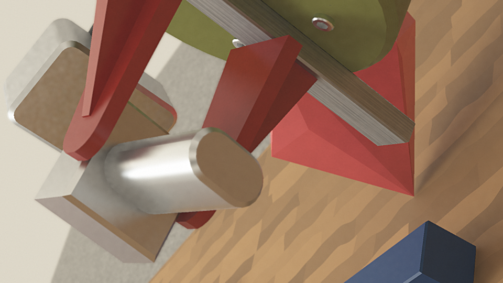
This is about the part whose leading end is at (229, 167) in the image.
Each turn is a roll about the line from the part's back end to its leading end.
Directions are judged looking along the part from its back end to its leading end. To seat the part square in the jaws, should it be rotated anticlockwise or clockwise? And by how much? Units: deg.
clockwise, 5°
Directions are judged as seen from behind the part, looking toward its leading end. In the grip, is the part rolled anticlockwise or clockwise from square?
anticlockwise
